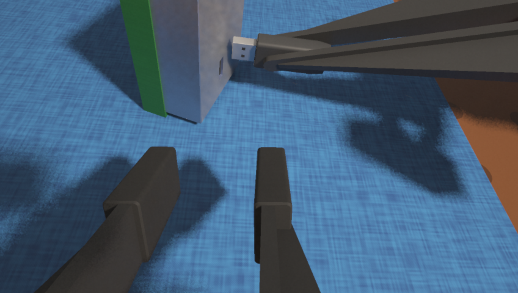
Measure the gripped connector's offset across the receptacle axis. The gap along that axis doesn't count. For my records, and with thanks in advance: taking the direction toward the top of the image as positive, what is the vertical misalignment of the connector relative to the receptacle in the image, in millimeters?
+11.6 mm

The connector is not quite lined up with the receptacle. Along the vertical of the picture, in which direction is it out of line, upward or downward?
Upward

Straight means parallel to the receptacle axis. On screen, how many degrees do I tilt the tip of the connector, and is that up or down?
10°, up

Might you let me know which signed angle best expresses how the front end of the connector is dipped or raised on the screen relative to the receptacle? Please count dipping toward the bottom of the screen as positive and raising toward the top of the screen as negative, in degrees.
+10°

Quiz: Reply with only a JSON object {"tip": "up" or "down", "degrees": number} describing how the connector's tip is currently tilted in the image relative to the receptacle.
{"tip": "down", "degrees": 10}

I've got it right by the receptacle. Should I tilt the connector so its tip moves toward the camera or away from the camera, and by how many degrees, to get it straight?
Tip away from the camera, 13°

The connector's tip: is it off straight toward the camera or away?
Toward, by 13°.
